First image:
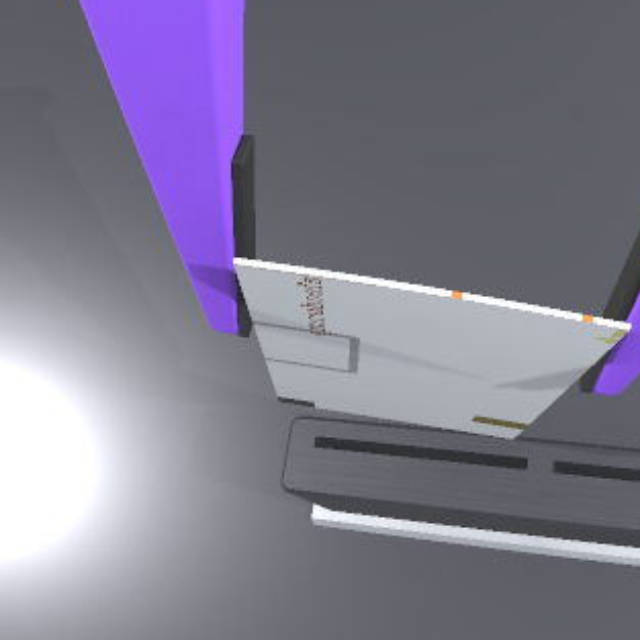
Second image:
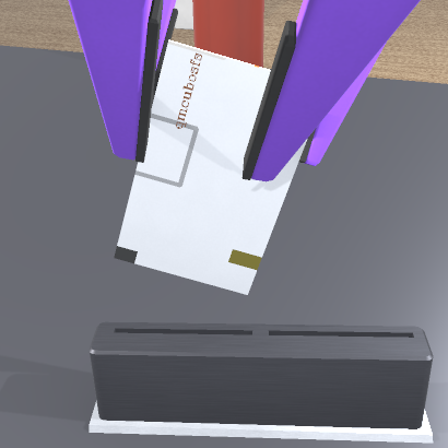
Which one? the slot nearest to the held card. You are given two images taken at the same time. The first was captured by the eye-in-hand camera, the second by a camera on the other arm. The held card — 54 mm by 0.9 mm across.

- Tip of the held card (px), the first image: (397, 418)
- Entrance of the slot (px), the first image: (417, 452)
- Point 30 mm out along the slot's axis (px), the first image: (387, 425)
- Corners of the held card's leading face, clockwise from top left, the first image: (286, 399), (507, 434), (507, 438), (285, 403)
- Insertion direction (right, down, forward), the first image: [0.24, 0.19, 0.95]
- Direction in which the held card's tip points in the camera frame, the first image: [-0.07, 0.15, 0.99]
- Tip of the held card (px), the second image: (181, 276)
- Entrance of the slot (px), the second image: (182, 331)
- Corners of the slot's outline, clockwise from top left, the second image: (114, 328), (252, 330), (252, 334), (113, 332)
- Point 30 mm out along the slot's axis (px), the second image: (178, 267)
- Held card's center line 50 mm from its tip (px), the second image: (217, 161)
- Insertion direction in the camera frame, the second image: [0.05, 0.87, 0.49]
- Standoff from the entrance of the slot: 24.4 mm
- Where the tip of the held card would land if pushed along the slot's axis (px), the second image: (184, 327)
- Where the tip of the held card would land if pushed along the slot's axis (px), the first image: (420, 441)

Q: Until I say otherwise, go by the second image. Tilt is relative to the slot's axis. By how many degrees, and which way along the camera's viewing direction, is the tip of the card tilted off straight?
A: 2° away from the camera

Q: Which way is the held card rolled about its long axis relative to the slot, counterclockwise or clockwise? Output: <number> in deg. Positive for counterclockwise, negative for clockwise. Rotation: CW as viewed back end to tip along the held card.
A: 0

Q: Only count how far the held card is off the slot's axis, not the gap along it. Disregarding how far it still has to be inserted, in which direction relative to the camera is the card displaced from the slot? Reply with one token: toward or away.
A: away

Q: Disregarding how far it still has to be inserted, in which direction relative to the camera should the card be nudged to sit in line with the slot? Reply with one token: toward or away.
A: toward

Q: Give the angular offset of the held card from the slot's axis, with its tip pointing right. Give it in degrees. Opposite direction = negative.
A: -18

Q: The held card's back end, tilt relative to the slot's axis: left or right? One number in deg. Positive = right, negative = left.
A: +18

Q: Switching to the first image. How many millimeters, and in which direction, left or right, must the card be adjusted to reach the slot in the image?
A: 0.8 mm, left
